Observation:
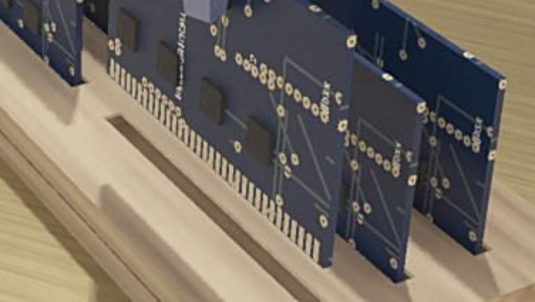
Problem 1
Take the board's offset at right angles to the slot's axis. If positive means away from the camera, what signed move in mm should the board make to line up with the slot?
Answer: +15 mm
